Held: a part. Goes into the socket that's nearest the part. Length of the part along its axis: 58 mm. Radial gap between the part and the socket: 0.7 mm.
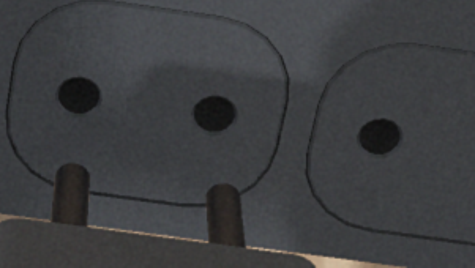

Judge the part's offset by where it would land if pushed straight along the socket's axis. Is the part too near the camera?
Yes
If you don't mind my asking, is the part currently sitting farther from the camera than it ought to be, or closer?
closer
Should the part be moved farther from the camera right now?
Yes
